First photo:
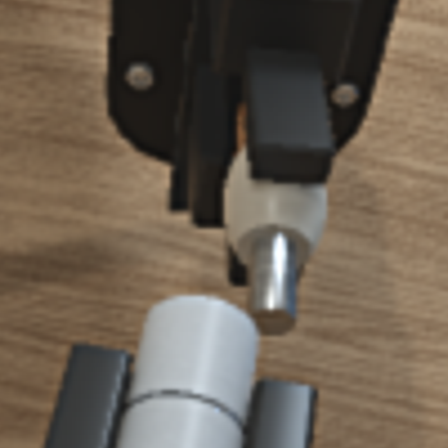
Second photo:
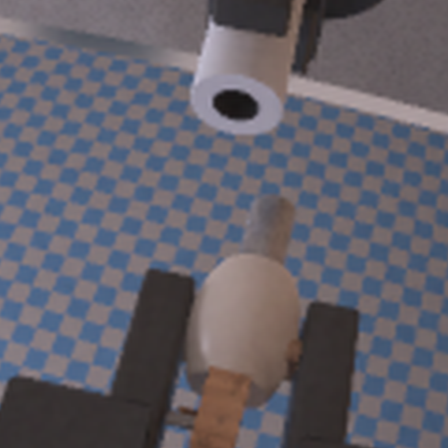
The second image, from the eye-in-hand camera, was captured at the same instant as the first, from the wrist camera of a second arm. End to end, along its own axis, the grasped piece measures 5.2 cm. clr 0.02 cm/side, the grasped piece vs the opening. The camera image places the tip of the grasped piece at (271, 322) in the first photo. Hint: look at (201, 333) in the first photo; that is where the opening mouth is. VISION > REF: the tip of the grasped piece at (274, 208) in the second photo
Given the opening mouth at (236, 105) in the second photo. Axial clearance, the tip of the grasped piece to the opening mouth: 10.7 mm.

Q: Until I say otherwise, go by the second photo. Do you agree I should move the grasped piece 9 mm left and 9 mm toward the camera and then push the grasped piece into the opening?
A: No. Swing the grasped piece's tail end 3° right and 5° away from the camera, pivoting on its leading end. Then make that move, and guide it straight in.
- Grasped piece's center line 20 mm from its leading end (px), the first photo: (275, 210)
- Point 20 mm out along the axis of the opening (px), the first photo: (223, 217)
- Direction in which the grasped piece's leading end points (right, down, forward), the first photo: [-0.11, 0.83, -0.55]
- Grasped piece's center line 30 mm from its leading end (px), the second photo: (228, 387)
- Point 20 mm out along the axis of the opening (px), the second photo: (209, 218)
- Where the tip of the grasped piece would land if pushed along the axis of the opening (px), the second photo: (285, 151)
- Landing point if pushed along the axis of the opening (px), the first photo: (262, 387)
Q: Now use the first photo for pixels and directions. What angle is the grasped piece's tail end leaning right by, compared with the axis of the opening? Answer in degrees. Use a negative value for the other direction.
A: -5
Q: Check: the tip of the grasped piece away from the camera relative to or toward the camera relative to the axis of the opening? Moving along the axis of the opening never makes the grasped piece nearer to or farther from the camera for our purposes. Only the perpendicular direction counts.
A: Away
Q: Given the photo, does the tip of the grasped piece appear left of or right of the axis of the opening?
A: Right
